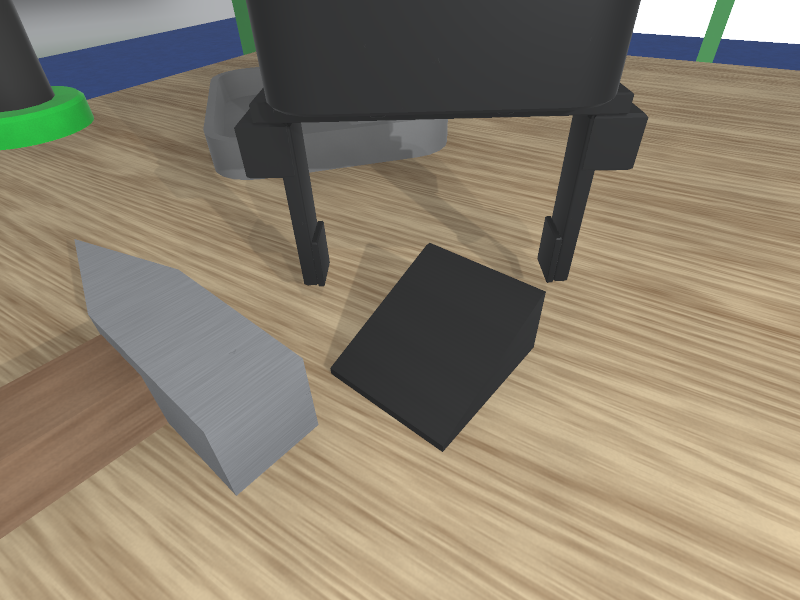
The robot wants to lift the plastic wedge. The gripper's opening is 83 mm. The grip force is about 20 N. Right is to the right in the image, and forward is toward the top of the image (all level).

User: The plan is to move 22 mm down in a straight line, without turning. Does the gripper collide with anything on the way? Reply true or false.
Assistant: true
